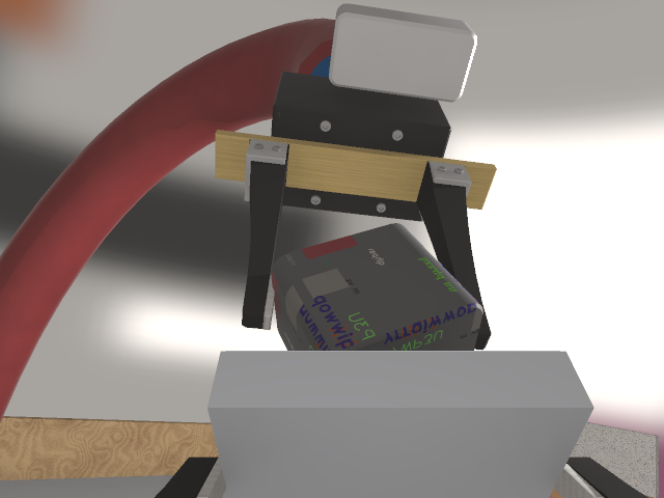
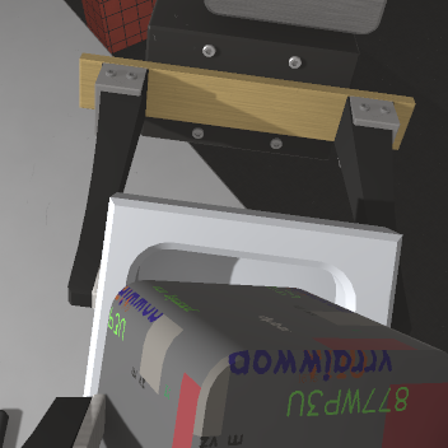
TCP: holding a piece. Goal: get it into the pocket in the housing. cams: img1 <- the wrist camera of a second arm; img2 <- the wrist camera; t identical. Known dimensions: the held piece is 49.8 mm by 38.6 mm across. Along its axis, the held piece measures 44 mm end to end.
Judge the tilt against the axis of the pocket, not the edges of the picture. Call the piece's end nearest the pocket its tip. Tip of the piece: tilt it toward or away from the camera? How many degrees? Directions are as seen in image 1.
Toward, 6°

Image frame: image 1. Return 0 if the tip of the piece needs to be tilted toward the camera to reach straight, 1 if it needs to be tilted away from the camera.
0

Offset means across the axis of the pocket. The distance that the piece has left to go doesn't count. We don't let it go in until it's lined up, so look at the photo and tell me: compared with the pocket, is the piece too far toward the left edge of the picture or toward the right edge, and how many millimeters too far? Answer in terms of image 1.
Toward the right edge, 6.4 mm

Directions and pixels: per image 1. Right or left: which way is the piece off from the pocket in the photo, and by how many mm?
Right, 6.4 mm

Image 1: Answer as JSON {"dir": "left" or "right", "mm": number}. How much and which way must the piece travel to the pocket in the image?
{"dir": "left", "mm": 6.4}

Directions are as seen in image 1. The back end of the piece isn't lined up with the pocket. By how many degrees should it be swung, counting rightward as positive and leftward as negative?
+24°

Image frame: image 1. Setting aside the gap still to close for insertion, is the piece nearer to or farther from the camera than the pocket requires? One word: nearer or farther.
farther

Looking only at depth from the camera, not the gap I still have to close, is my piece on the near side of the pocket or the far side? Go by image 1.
It's on the far side.
